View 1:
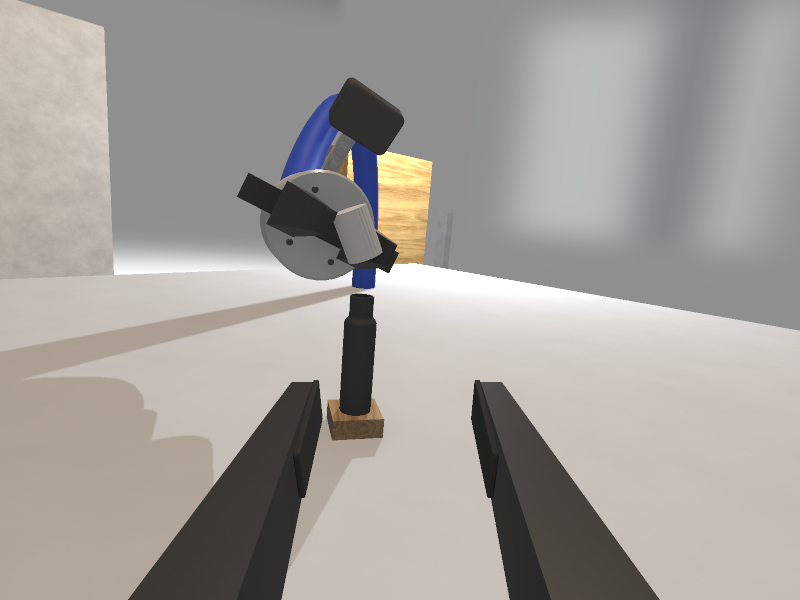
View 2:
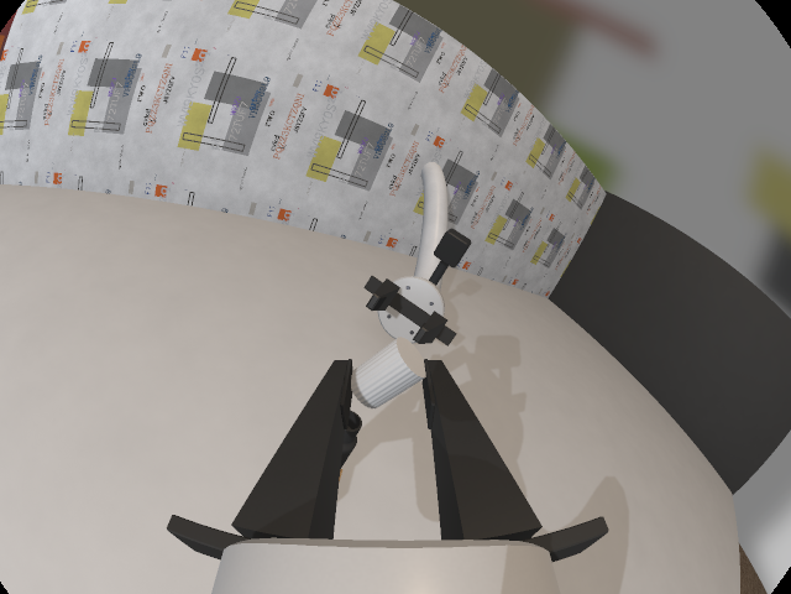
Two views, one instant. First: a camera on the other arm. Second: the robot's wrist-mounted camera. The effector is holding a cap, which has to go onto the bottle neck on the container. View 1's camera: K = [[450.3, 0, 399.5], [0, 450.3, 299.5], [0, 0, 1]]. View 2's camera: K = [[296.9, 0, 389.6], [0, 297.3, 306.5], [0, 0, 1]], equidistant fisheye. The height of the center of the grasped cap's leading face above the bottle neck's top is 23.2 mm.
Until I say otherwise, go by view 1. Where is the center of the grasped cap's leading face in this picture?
x=365, y=257

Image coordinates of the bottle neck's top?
x=362, y=295

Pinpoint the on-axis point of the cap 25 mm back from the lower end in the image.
x=350, y=215

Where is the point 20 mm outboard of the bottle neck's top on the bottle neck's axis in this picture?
x=364, y=262

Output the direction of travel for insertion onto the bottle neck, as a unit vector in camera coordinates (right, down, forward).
[-0.08, 0.98, 0.19]

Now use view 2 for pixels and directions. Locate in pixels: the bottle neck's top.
x=349, y=420

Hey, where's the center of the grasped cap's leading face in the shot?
x=365, y=388

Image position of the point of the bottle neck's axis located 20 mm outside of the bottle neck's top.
x=362, y=395

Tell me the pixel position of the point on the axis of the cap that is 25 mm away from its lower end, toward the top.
x=406, y=361

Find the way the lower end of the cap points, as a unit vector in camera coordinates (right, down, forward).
[-0.74, 0.59, 0.33]

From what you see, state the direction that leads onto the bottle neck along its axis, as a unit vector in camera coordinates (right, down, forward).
[-0.40, 0.81, 0.43]

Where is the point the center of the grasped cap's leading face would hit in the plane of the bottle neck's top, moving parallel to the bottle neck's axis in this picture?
x=349, y=418

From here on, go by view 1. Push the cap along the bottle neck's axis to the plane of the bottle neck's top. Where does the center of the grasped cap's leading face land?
x=363, y=296

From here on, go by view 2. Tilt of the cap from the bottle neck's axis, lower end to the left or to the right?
Left

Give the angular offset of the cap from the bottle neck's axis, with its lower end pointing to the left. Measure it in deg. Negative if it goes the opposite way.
23

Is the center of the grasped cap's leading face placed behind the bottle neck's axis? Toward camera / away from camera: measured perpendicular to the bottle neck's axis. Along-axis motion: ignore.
Yes

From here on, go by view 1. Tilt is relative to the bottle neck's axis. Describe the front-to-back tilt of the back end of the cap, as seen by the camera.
Leaning toward the camera

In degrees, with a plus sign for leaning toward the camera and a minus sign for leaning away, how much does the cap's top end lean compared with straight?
+7°
